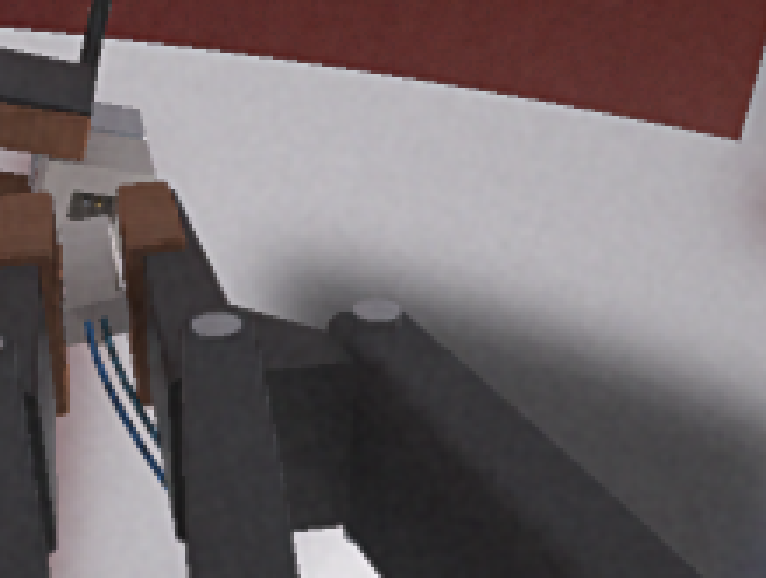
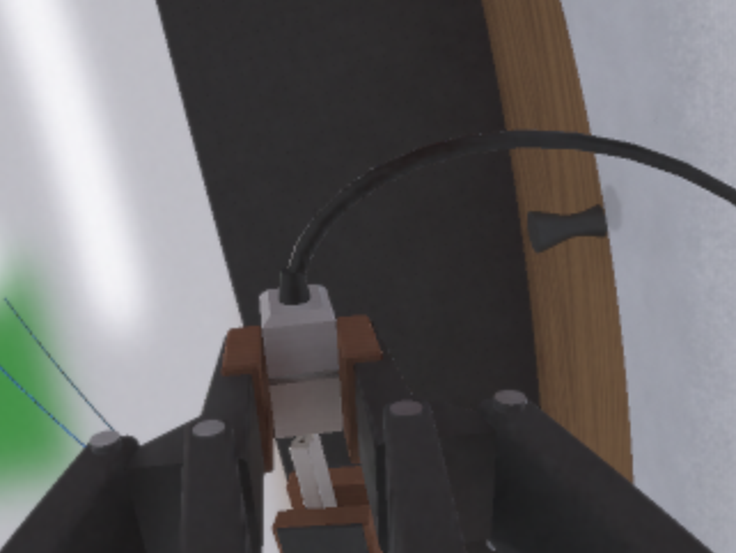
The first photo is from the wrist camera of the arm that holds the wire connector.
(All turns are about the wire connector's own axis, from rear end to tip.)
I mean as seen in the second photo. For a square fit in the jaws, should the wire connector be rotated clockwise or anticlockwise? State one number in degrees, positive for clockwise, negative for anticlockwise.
-9
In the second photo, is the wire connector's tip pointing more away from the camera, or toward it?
Toward
